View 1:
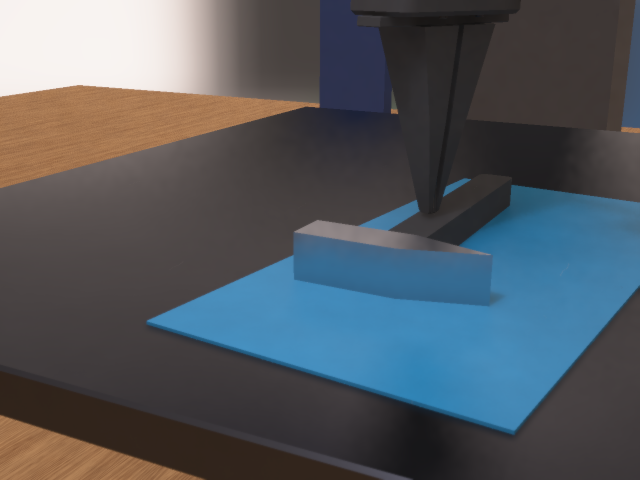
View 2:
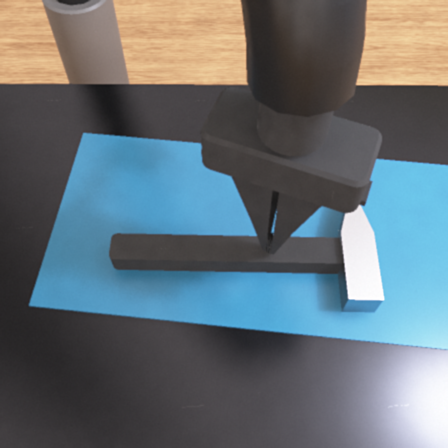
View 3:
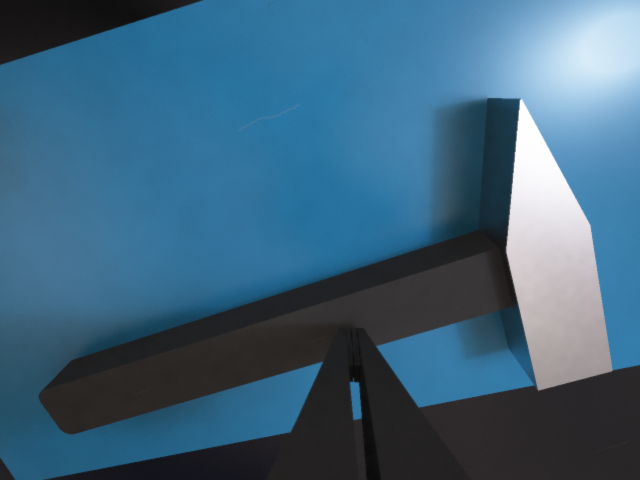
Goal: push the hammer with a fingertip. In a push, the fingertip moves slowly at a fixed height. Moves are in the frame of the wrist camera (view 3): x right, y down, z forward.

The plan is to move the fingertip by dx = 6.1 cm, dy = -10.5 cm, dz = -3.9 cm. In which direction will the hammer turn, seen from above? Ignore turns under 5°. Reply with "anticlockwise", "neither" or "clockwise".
neither

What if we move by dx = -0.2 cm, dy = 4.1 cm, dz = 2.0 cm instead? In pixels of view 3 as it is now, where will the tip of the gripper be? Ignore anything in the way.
[342, 413]

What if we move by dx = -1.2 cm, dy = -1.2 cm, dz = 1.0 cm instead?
[321, 301]
